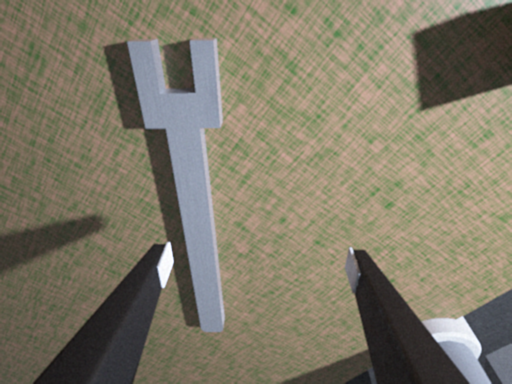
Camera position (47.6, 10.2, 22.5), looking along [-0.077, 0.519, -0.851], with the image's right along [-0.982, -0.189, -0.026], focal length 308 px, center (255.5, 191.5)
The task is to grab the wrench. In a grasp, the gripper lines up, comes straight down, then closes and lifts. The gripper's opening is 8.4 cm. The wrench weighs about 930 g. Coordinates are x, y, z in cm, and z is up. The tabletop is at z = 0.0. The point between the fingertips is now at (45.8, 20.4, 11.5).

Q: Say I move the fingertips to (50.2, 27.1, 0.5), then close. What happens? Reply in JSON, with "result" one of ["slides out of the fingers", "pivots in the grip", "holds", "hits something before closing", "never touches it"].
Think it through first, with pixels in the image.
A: Open fingertips: (149, 214) and (244, 216)
Their height above the table: 0.5 cm
Way in: clear.
The fingers overlap it by 1.0 cm from their tips.
Width at the pads: 2.4 cm
Once gripped, the pads press on it head-on.
Weight: about 930 g
Center of mass: (197, 210), 0.7 cm horizontally from the middle of where it's gripped
The pads can hold that.
Answer: {"result": "holds"}
